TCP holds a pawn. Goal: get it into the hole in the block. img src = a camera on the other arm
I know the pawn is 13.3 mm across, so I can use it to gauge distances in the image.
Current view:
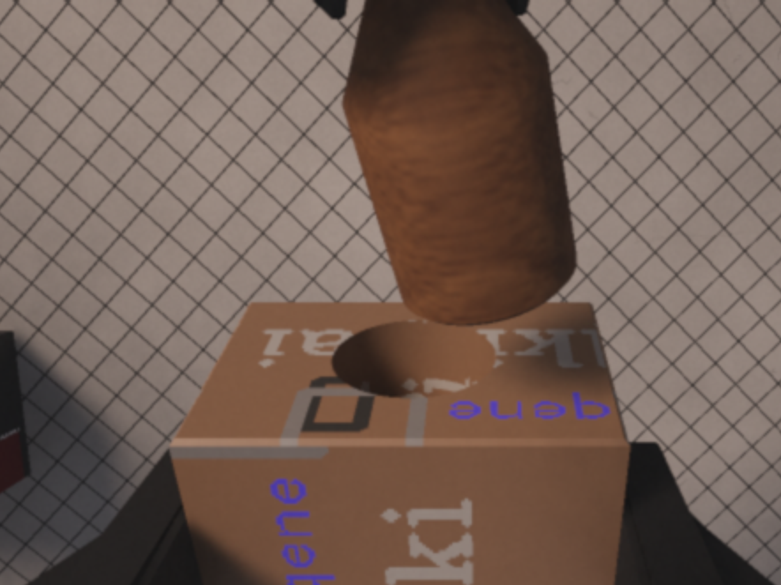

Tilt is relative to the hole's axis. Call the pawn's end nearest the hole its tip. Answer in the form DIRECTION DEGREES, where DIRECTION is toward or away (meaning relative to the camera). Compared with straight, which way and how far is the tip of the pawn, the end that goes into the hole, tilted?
away 6
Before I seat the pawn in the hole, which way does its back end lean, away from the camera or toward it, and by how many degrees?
Toward the camera, by 6 degrees.
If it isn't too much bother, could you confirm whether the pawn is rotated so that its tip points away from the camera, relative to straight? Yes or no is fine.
Yes
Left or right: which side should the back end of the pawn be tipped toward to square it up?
Right
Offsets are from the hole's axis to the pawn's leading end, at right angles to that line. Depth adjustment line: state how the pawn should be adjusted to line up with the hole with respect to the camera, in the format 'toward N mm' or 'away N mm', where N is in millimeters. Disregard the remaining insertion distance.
away 9.7 mm
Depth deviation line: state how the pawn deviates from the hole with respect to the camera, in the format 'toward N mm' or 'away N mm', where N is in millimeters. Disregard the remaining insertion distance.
toward 9.7 mm
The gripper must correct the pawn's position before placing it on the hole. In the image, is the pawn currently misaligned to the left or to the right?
To the right
